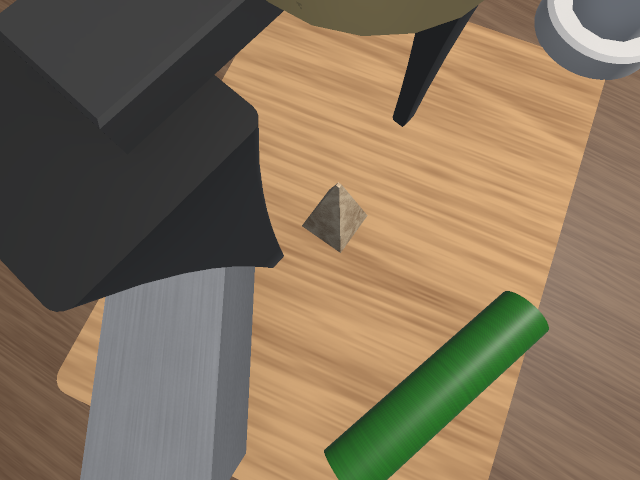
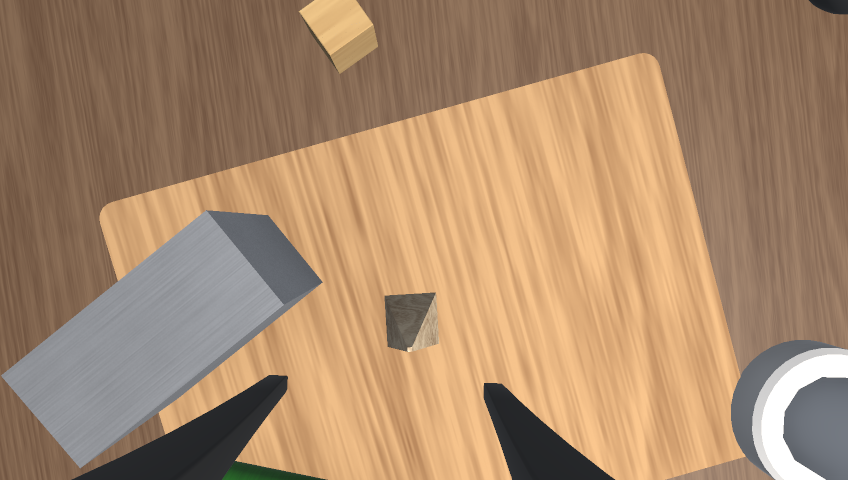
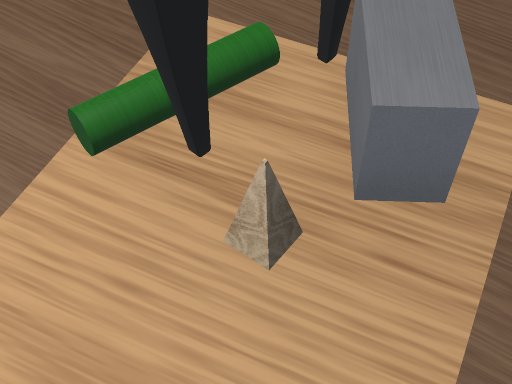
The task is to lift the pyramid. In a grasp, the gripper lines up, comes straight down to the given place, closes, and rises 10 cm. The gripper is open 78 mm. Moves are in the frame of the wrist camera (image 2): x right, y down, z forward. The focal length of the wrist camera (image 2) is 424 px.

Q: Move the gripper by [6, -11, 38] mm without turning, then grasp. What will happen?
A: It's held firmly, and lifts cleanly.

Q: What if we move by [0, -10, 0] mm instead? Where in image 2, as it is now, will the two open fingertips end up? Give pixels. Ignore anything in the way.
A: [287, 358] and [483, 365]

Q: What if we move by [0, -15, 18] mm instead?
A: [300, 334] and [477, 341]
